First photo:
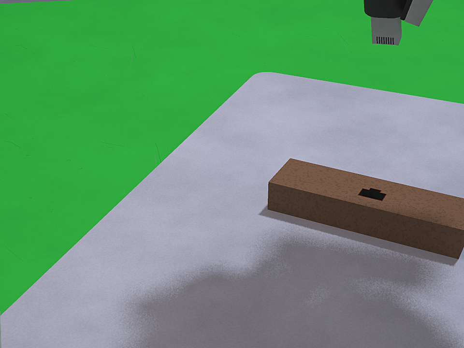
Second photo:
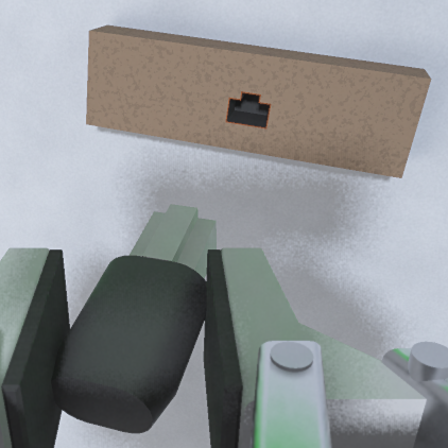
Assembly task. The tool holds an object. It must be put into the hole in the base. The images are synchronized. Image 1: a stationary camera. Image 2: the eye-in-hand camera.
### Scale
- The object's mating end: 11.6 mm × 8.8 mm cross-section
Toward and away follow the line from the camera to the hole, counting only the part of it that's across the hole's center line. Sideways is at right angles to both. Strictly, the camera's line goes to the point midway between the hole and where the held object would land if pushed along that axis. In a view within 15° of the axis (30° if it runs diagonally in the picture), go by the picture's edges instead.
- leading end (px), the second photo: (185, 229)

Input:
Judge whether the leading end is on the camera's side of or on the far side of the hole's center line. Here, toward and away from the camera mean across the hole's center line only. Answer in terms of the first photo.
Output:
camera's side

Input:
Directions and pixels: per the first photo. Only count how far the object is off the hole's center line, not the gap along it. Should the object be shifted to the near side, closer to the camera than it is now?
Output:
No
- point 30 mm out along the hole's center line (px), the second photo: (231, 140)

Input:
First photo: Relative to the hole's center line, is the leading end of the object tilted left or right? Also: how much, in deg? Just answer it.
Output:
7° right

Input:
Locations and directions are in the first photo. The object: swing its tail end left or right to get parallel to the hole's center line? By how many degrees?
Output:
7° right

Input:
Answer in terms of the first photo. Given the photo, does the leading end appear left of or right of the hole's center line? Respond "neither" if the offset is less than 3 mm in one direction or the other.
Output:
neither

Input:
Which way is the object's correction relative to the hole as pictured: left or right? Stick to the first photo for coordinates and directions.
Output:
Right
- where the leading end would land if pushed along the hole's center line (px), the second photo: (246, 123)

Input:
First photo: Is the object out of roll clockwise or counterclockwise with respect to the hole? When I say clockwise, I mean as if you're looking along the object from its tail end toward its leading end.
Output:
counterclockwise

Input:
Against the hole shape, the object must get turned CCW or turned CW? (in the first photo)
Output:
CW
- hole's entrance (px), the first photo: (372, 194)
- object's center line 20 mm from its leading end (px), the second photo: (148, 305)
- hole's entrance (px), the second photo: (247, 113)
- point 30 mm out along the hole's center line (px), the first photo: (378, 139)
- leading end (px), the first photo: (386, 40)
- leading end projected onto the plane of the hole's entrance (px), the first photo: (370, 197)
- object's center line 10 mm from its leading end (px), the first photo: (386, 21)

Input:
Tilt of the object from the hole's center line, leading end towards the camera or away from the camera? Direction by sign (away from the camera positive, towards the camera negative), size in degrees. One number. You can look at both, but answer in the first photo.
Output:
14

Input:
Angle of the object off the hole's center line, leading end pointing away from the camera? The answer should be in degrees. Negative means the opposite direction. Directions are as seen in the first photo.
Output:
14
